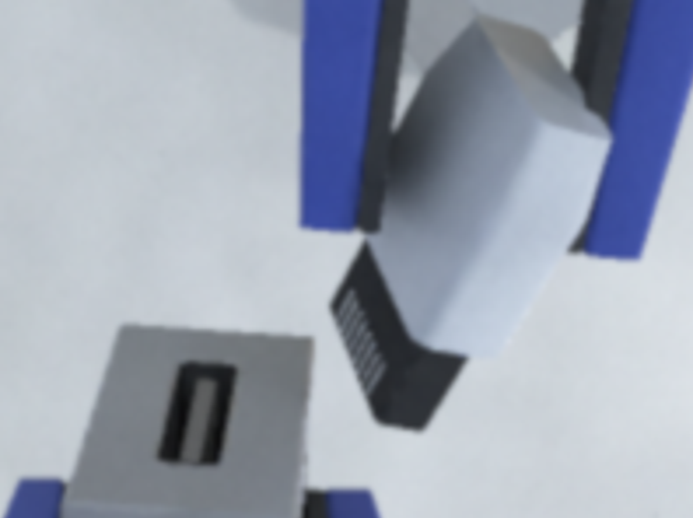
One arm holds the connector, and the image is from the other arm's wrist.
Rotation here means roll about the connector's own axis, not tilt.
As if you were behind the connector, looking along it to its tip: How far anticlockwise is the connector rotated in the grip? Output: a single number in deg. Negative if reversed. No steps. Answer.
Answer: 19
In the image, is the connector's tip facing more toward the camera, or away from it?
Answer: Away
